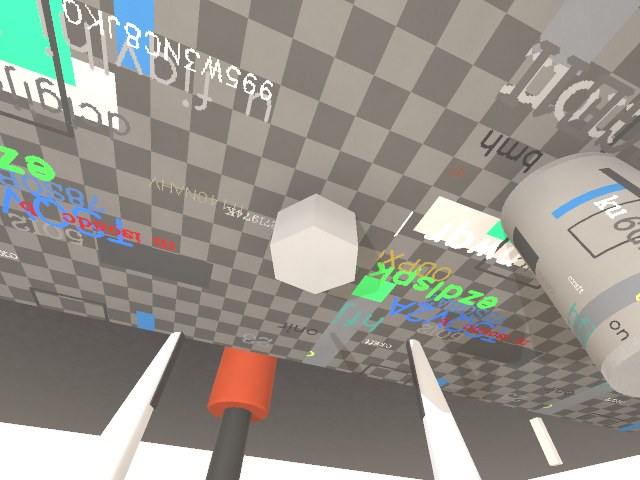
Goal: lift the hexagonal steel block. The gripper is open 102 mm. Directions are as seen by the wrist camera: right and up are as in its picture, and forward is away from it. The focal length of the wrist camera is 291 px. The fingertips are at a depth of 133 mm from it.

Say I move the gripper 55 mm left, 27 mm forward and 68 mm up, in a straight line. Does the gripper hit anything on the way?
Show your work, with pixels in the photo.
Path of the gripper's tip: (294, 338) to (199, 198)
Height above the table: 100 mm to 37 mm
Nothing is in the way.
Answer: No.

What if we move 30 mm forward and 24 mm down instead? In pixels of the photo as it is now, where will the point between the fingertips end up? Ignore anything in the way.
(299, 362)

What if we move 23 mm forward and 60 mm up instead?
(298, 210)

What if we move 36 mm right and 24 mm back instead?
(384, 359)

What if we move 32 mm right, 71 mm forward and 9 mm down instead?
(348, 316)
